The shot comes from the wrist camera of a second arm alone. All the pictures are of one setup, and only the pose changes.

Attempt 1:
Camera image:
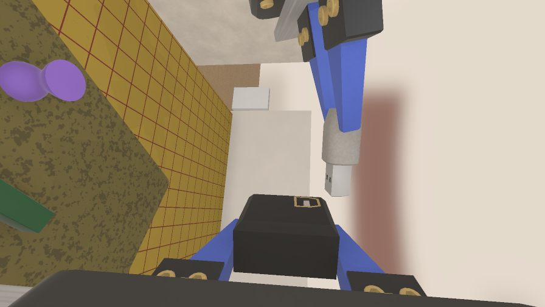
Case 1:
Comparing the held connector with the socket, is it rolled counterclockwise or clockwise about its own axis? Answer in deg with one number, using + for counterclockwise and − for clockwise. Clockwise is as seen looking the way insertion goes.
+8.5
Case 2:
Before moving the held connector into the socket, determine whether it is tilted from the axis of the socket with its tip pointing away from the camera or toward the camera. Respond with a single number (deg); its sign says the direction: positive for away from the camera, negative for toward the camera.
-0.4
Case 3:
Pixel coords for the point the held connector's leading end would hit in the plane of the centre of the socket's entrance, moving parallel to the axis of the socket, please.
(336, 202)
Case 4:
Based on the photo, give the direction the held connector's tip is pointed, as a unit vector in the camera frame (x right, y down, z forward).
[-0.02, 0.99, 0.17]

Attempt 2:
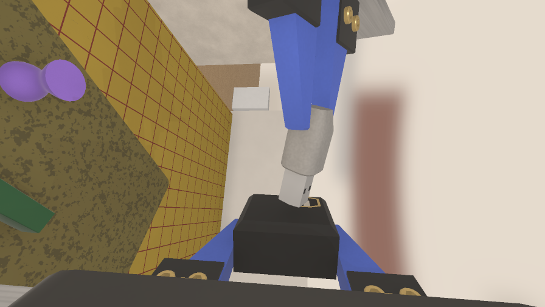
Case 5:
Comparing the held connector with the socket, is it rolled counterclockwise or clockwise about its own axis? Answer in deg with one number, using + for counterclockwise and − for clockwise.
-30.4
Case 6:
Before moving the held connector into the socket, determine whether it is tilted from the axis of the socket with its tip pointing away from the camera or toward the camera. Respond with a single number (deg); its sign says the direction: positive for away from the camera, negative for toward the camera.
+6.9
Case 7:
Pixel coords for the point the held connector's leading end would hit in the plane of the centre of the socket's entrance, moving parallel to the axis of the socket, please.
(293, 212)
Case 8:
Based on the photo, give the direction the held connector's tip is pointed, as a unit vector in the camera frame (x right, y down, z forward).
[-0.19, 0.93, 0.31]

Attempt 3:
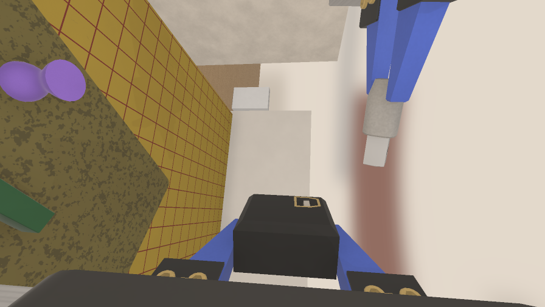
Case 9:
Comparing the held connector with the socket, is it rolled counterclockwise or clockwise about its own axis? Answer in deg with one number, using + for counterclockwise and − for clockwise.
-26.4
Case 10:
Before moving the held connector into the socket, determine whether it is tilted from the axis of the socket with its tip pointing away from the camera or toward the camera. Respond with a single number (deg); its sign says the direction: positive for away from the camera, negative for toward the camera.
+9.7
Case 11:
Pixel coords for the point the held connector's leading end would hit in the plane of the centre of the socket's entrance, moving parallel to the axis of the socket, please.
(370, 198)
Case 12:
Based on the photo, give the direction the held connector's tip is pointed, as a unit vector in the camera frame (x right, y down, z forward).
[-0.01, 0.94, 0.34]

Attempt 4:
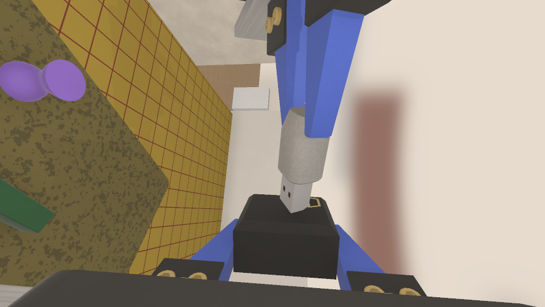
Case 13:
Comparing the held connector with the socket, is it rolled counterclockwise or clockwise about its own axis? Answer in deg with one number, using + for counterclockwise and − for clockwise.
+29.2
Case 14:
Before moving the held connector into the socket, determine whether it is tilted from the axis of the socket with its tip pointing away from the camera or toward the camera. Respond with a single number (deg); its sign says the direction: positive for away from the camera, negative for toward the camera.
+16.0
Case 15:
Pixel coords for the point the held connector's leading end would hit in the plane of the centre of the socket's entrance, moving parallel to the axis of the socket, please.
(294, 213)
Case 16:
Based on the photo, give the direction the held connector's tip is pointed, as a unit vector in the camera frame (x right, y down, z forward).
[-0.07, 0.89, 0.45]
